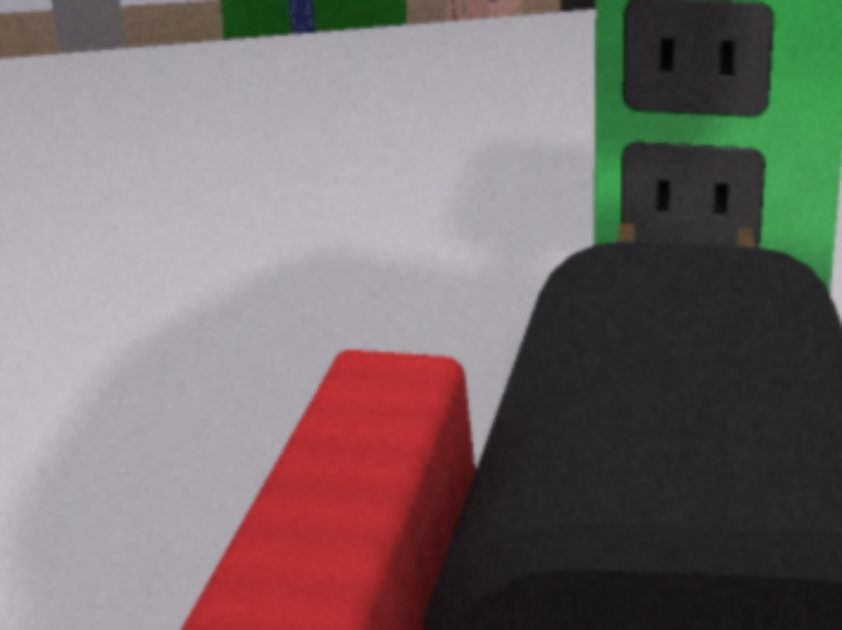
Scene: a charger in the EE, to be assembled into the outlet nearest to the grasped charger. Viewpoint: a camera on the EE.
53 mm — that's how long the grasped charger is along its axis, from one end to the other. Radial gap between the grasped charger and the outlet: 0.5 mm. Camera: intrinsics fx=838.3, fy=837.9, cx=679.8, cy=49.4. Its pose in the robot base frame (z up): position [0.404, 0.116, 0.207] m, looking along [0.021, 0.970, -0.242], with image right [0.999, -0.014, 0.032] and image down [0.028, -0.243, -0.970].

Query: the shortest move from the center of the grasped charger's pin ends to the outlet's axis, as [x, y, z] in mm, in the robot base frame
[-1.9, 0.1, -0.5]

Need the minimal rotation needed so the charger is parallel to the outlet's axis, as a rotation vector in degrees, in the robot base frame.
[4, 0, -3]

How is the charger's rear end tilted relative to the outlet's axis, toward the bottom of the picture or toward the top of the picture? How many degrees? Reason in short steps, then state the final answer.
Leading end at (684, 251)
30 mm back along its center line: (686, 419)
If it were straight, that would be at (663, 441)
The difference has a component of 21.3 px toward the top of the picture
At about 11.54 px/mm, that's 21.3 / 11.54 = 1.8 mm
Its rear end leans asin(1.8 / 30) = 3° that way, so its leading end points toward the bottom of the picture
Final answer: up, 3 deg

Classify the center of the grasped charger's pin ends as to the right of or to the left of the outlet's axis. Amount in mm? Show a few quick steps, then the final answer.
Leading end at (684, 251), outlet at (697, 58)
Gap along the axis ≈ 86.7 mm
Pushed straight in, it lands at (706, 55)
Its miss has a component of 9.1 px to the right
Scale that way ≈ 4.77 px/mm
Offset = 9.1 / 4.77 = 1.9 mm
Final answer: right, 1.9 mm

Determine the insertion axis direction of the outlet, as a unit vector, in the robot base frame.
[0.07, 1.00, 0.00]

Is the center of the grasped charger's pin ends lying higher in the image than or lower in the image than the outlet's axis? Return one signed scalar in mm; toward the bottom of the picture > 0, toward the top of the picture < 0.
-0.5

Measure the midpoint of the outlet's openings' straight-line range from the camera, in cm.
17.6 cm

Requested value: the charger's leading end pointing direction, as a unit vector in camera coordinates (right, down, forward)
[0.00, -0.18, 0.98]

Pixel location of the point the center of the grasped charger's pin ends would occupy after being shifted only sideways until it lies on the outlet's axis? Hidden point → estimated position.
(667, 255)
